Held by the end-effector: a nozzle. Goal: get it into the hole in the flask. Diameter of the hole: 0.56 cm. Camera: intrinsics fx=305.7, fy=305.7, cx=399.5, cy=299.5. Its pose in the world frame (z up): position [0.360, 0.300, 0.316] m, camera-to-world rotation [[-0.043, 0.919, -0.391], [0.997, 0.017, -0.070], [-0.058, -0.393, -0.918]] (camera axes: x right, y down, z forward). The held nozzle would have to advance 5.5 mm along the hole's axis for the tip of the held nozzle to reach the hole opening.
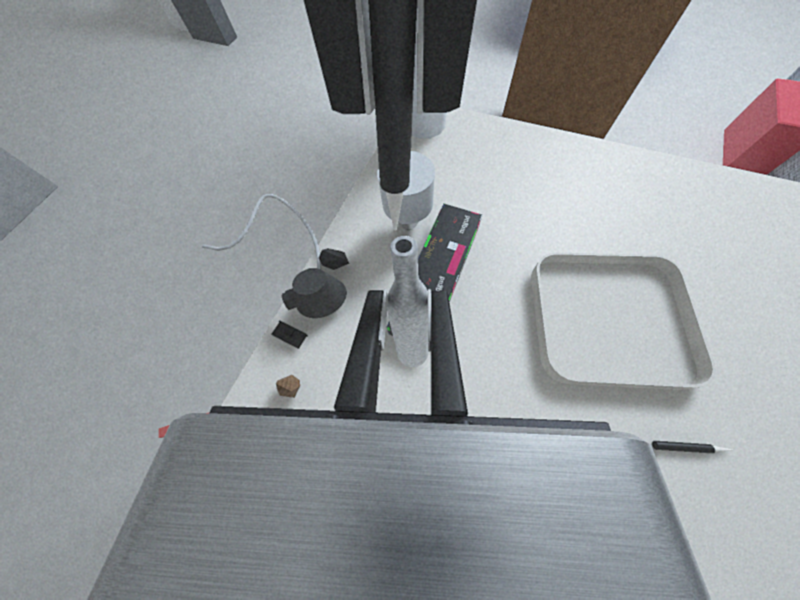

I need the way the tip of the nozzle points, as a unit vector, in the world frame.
[0.10, -0.06, -0.99]
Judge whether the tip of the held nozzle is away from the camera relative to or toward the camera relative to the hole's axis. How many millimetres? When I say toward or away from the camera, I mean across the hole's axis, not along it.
away, 2 mm
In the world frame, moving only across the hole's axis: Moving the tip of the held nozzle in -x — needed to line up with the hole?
no
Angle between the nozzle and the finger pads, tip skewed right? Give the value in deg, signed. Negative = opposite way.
-4.1
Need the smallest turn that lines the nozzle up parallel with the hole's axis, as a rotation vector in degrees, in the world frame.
[4, 1, 0]
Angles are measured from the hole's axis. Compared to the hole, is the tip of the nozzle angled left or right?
Left.
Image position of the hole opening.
(403, 245)
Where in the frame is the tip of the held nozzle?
(395, 229)
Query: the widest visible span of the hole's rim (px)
18 px
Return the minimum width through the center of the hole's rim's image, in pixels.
14 px
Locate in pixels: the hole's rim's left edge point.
(394, 246)
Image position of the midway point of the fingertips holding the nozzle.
(396, 109)
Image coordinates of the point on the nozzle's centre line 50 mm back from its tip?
(392, 16)
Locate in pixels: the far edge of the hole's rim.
(402, 239)
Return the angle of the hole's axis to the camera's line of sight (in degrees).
38.1°
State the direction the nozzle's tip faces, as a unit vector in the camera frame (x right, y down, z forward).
[-0.01, 0.48, 0.88]
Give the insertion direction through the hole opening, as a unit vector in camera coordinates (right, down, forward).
[0.06, 0.47, 0.88]
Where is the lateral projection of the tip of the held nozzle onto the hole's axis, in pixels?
(402, 234)
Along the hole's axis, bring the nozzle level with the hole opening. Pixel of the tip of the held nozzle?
(396, 240)
